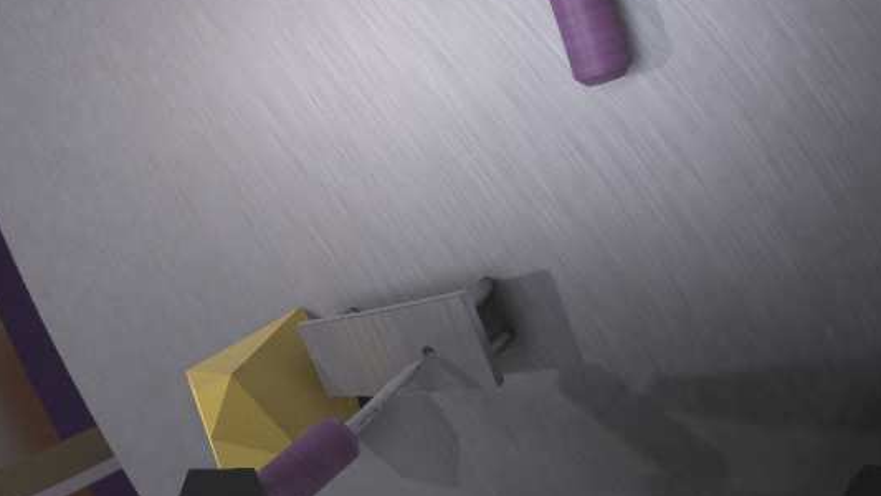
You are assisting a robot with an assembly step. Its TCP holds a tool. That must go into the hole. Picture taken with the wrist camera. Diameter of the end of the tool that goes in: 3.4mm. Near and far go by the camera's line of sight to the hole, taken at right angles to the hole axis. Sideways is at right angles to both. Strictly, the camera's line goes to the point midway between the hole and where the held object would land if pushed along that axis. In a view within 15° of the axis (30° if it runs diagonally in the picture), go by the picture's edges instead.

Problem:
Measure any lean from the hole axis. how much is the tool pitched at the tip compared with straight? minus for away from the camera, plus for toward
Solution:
+18°
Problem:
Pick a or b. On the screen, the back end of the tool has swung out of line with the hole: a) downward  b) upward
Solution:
a
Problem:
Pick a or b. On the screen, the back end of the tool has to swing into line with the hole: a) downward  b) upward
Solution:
b
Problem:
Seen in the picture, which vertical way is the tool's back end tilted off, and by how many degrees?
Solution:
Down, 4°
